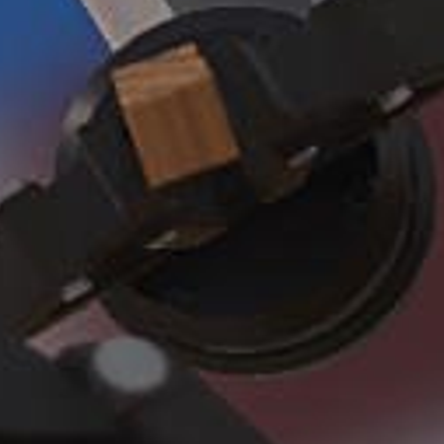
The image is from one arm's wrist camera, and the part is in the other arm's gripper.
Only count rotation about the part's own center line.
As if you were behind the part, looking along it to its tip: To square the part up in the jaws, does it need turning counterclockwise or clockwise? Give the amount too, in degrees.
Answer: 13° clockwise

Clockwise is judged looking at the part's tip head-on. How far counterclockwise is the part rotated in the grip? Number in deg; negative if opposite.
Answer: -13

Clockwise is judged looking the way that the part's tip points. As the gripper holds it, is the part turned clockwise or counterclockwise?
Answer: Counterclockwise
